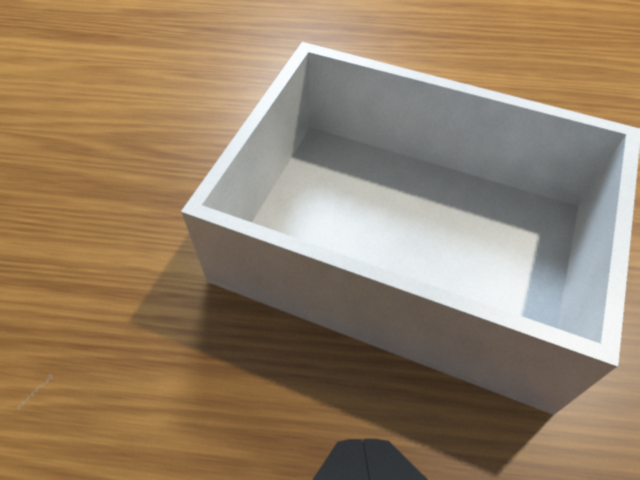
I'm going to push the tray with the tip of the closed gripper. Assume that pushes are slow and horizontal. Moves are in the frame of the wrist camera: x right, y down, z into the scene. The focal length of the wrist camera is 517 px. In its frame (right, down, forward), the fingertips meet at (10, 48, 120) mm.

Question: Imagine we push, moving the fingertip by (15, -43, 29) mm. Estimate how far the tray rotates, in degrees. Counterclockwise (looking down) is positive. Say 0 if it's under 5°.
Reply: 0
